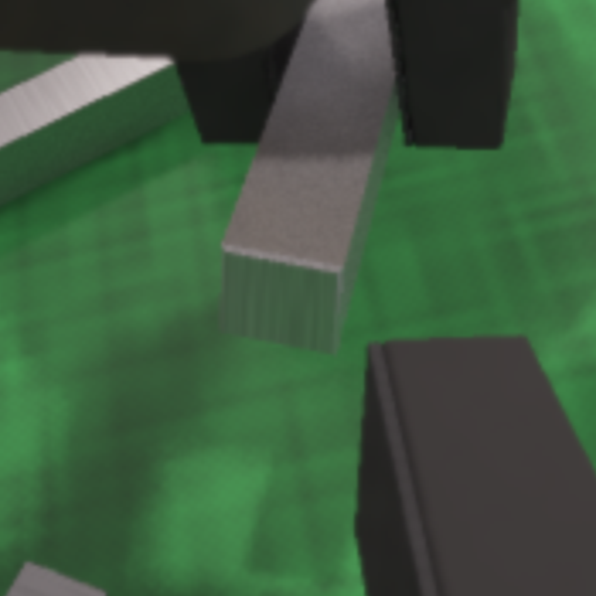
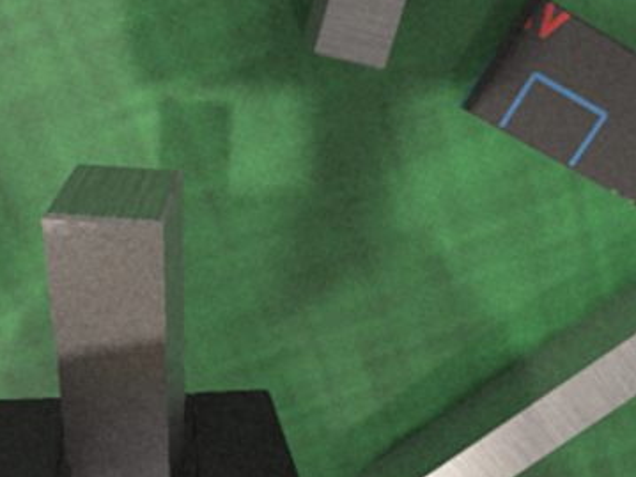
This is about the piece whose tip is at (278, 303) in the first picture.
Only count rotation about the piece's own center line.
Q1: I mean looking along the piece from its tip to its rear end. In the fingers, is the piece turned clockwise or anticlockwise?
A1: clockwise

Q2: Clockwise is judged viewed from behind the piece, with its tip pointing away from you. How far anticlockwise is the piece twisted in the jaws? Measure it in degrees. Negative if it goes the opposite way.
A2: 11

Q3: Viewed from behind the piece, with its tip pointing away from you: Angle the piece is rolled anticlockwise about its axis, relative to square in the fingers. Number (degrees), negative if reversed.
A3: 11

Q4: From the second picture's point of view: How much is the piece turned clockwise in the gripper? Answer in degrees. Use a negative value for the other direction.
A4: 11
